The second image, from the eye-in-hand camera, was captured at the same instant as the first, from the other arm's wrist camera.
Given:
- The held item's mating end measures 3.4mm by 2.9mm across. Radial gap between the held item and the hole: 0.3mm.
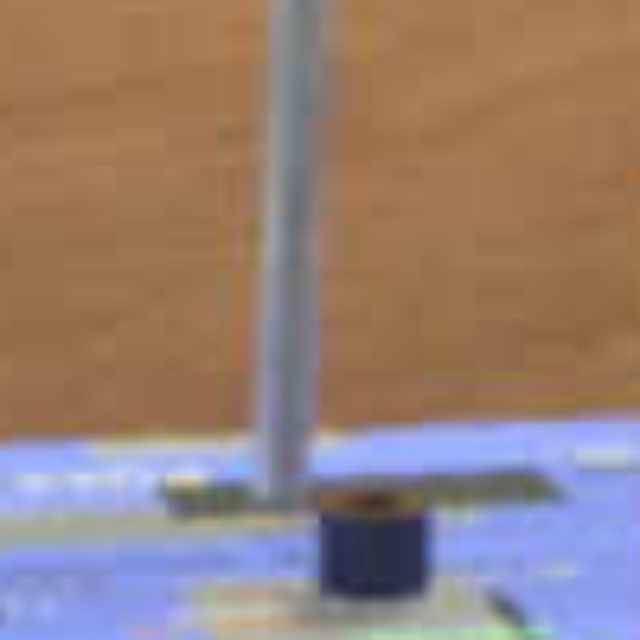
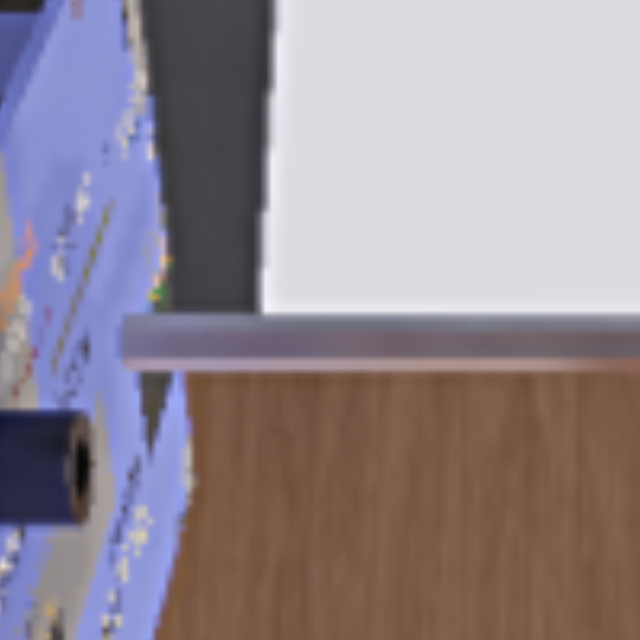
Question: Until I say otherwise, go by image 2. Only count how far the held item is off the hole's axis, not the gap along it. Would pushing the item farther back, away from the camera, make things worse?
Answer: Yes

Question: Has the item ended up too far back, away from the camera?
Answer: Yes

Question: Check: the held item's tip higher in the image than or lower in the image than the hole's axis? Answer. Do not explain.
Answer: Higher

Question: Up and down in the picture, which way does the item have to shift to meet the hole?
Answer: Down

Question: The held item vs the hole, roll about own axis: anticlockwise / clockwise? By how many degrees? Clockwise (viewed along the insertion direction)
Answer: Hard to tell from this view: somewhere between 24.0° clockwise and 4.0° anticlockwise. A closer look or another angle would help.

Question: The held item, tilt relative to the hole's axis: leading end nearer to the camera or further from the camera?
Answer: Further

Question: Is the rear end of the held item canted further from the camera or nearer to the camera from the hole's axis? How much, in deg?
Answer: Nearer, 2.9°
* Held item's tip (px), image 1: [279, 495]
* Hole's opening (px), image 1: [373, 501]
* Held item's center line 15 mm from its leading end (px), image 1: [291, 233]
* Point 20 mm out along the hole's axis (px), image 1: [374, 157]
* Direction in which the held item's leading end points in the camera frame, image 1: [-0.07, 0.94, 0.33]
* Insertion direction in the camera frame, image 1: [-0.02, 0.95, 0.32]
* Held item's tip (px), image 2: [123, 342]
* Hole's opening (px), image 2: [81, 467]
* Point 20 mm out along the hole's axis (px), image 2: [429, 467]
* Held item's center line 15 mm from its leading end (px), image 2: [378, 343]
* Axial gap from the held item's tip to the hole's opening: 0.0018 m
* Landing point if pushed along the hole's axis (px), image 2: [93, 342]
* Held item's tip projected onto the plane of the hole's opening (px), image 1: [280, 526]

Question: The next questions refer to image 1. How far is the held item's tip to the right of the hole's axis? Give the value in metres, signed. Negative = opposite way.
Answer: -0.0054

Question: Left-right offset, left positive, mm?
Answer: 5.4 mm
